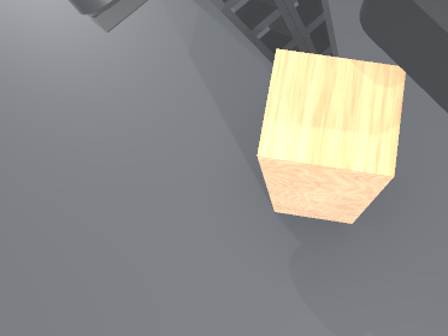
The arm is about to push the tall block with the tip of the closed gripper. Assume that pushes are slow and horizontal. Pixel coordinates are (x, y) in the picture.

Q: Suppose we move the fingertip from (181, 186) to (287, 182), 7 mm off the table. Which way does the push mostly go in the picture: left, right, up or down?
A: right

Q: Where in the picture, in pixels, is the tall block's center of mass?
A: (323, 157)

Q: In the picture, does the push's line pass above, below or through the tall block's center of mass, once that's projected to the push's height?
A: Through it

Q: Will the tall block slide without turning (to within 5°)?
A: Yes.
